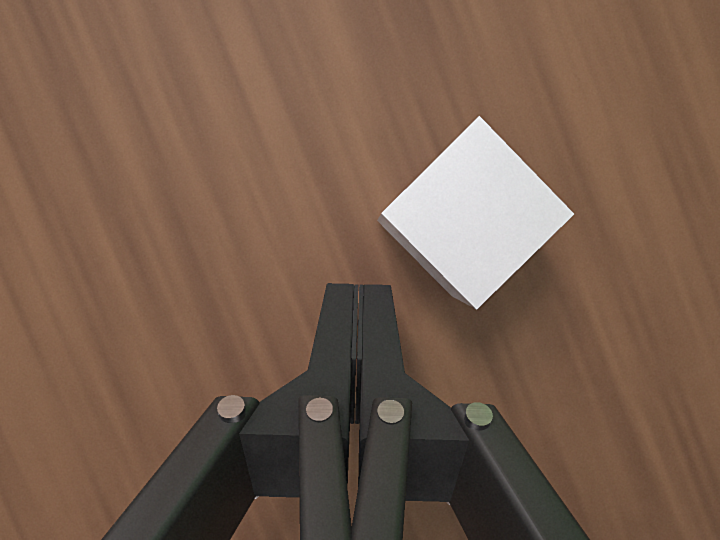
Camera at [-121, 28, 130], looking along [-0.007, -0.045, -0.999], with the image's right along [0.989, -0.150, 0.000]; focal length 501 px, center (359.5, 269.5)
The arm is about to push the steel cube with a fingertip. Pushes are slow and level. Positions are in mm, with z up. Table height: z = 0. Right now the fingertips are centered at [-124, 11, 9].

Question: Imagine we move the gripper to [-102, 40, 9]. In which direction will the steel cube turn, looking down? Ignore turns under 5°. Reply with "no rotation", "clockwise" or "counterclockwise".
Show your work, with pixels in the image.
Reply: The push goes from [357, 319] to [433, 185].
In the image, it goes mostly up.
The center of mass is at [463, 217]. Projected to the push's height, it's at [459, 218].
The push's line passes left of the center of mass.
Pushing up, left of the center of mass, turns it clockwise.
Answer: clockwise
